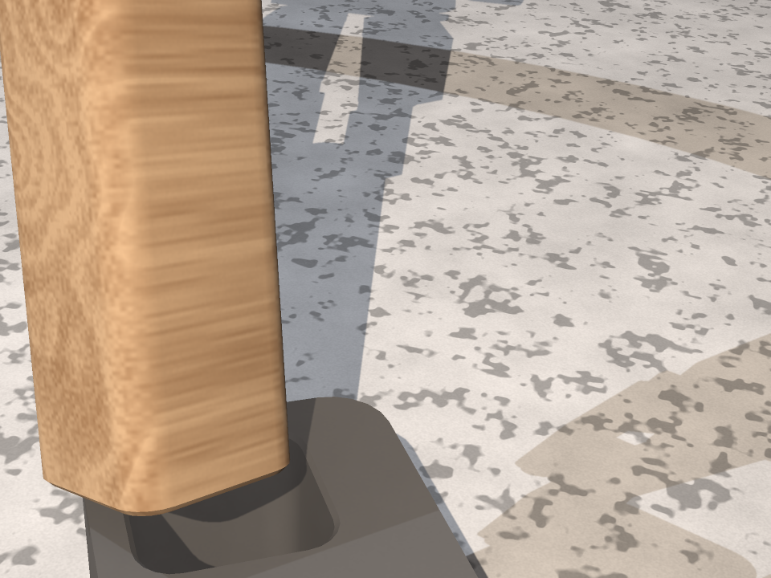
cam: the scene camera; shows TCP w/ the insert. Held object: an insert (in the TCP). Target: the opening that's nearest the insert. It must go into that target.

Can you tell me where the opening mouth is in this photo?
(224, 494)

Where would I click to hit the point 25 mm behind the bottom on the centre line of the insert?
(157, 342)

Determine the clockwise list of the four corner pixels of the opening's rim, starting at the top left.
(115, 453), (293, 426), (344, 539), (142, 576)

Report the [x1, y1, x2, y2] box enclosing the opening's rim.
[115, 426, 344, 576]

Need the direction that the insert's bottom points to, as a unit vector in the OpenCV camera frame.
[0.05, 0.98, 0.17]

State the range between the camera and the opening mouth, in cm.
22.8 cm

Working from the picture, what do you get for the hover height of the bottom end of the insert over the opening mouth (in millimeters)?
7.4

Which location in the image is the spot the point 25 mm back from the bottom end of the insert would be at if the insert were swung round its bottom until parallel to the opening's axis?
(162, 359)

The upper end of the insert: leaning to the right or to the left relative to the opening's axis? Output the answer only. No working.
left

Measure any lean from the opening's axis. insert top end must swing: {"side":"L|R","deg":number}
{"side":"R","deg":2}

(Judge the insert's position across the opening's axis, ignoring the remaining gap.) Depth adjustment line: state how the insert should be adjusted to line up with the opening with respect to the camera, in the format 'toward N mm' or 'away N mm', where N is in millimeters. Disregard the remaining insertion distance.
away 2.1 mm

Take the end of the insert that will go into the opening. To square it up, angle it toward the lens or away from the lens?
Away from the lens

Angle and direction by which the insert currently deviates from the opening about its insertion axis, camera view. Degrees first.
27° counterclockwise

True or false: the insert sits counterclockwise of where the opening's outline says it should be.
True.

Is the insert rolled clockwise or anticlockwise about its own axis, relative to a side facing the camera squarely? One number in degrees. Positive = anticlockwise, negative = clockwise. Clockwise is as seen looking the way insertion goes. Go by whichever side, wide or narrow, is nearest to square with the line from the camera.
34
